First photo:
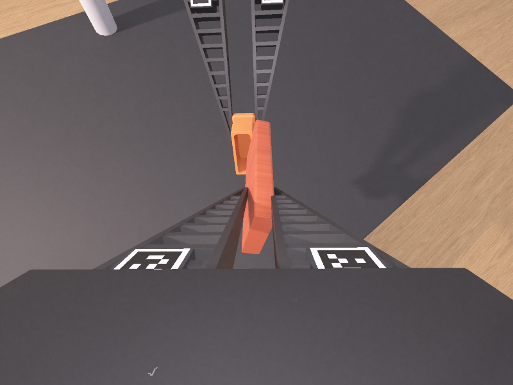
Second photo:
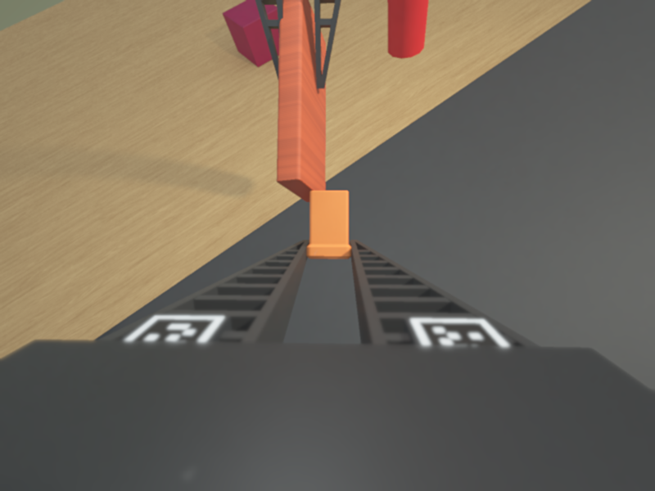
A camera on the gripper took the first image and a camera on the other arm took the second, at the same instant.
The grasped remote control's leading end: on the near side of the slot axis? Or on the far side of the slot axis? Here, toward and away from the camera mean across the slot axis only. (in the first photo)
Near side
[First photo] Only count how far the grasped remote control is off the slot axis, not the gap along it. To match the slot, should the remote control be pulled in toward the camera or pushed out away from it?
Pushed out
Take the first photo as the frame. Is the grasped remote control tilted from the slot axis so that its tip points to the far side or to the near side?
Near side
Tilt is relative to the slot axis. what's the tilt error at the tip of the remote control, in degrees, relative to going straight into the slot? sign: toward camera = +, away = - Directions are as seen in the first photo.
+3°
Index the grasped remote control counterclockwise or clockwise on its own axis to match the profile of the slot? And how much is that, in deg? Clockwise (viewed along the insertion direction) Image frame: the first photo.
Counterclockwise, 15°
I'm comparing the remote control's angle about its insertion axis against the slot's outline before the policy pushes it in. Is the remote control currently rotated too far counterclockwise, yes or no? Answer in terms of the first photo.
No.
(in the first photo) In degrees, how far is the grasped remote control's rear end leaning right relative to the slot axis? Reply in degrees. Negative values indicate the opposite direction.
1
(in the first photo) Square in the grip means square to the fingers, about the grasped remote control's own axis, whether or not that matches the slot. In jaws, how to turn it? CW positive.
-15°
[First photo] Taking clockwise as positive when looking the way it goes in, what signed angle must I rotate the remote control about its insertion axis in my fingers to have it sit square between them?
-15°
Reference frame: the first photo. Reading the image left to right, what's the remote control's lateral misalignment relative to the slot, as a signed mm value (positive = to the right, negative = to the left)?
+12 mm
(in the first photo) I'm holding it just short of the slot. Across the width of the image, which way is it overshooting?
To the right.
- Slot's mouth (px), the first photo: (243,154)
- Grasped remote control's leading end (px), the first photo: (257,141)
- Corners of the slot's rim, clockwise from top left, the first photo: (233,134), (250,133), (252,172), (238,172)
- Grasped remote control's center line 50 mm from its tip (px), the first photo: (257,181)
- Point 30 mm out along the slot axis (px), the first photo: (241,175)
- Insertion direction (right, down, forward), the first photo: [0.02, -0.70, 0.72]
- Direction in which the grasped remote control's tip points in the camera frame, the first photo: [0.01, -0.73, 0.68]
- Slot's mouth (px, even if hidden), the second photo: (330,200)
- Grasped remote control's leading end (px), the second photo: (303,192)
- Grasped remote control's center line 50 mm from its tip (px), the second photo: (304,101)
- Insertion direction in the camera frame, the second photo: [0.00, 1.00, -0.05]
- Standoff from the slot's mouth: 1 mm
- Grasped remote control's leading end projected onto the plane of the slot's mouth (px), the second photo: (303,194)
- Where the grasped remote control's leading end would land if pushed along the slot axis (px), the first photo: (257,140)
